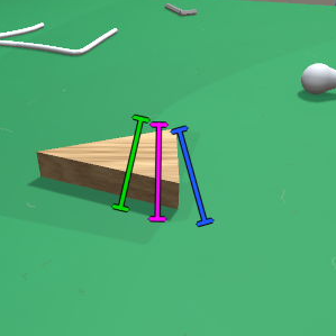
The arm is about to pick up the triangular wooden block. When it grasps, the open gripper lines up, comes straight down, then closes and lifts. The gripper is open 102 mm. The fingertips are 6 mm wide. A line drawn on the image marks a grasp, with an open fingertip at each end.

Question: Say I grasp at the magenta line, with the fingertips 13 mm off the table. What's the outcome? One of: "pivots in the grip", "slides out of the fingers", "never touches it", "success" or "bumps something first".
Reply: success
